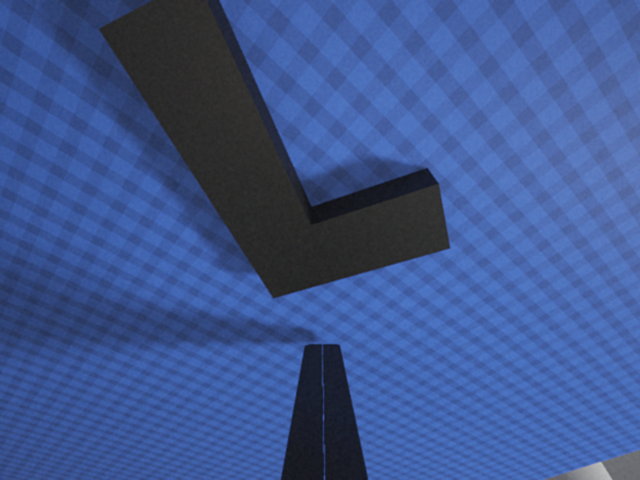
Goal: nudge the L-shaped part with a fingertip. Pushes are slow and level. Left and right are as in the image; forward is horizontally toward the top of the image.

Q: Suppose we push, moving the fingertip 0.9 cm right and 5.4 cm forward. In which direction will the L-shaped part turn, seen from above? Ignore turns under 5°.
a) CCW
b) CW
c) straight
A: a

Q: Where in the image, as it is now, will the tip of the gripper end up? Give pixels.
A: [354, 232]

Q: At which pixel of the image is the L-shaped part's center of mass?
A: [292, 192]

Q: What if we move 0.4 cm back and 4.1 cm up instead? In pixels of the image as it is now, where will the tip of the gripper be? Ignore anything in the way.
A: [324, 477]

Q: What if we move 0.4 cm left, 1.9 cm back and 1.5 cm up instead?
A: [311, 413]
